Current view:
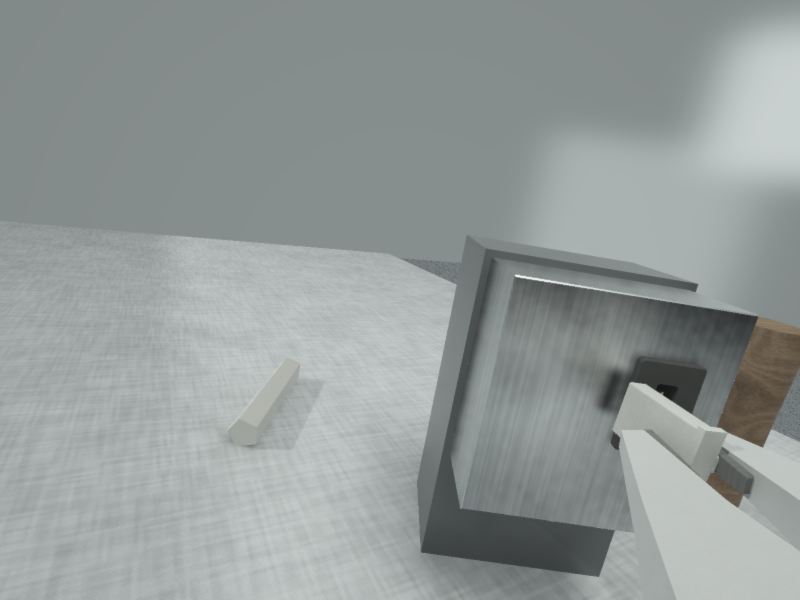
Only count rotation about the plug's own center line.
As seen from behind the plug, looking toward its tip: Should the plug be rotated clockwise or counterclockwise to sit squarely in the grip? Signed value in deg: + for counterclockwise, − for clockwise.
12
